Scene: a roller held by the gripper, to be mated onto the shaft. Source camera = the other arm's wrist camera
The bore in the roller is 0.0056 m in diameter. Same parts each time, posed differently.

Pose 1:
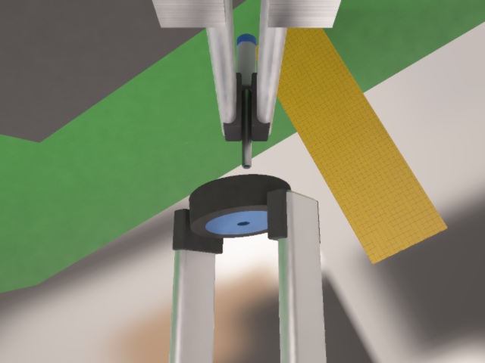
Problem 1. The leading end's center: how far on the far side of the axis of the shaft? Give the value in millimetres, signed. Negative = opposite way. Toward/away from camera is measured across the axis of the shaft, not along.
1
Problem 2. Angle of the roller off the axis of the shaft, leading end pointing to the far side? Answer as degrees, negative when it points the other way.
6.4

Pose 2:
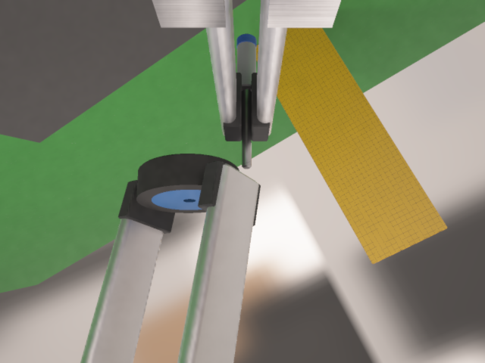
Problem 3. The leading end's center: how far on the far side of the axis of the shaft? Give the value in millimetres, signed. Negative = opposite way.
3
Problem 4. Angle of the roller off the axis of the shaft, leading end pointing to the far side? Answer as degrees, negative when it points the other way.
2.0

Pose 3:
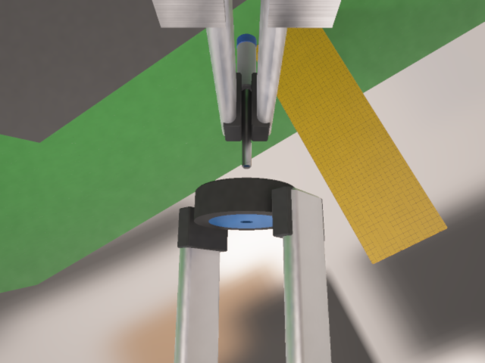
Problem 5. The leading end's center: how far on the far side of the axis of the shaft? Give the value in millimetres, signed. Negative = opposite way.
0
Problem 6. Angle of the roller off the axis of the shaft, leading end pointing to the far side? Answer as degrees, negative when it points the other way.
0.0

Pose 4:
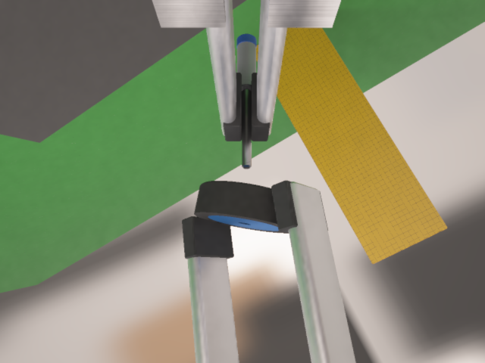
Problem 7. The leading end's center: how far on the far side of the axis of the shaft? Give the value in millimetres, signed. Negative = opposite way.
3
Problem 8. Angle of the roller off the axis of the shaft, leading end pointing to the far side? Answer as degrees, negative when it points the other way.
-3.8

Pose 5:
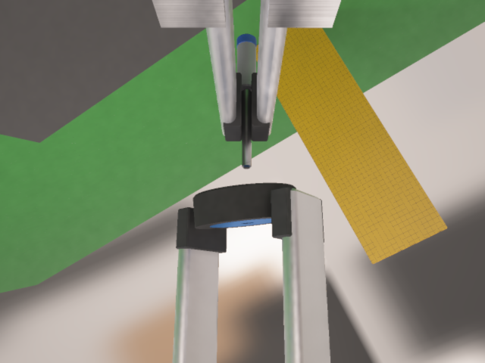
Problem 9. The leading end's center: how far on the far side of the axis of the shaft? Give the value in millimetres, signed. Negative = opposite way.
-1
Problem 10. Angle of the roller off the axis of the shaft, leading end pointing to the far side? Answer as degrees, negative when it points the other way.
-6.3

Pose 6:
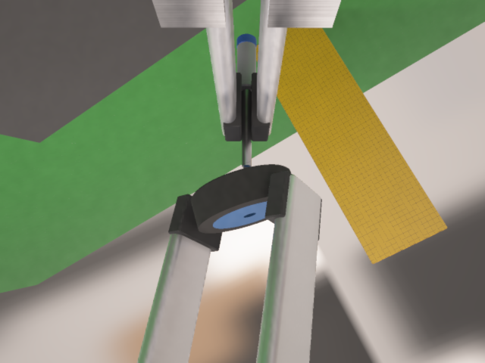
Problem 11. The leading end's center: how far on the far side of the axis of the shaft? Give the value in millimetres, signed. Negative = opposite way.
-3
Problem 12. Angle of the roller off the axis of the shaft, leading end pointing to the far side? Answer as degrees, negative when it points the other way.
1.9

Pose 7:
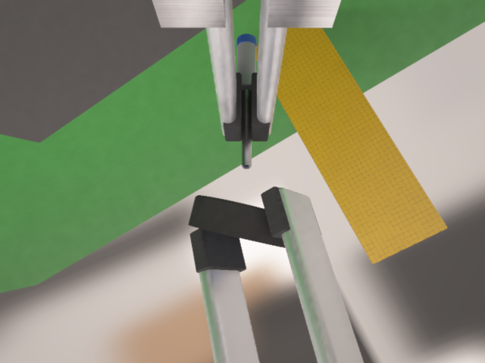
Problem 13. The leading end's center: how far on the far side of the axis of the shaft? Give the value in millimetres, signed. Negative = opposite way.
4
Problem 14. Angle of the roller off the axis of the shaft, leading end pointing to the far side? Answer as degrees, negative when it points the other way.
-9.6

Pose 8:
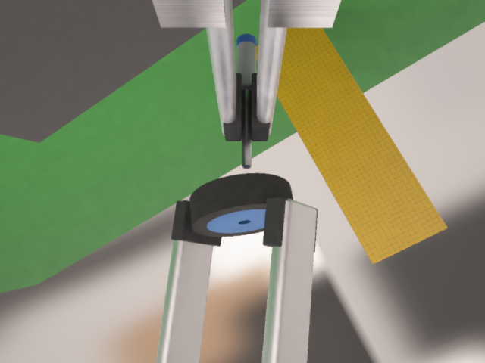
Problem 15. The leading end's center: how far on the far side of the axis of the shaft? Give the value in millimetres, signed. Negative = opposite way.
2
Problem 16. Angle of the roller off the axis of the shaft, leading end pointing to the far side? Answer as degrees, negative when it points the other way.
5.8
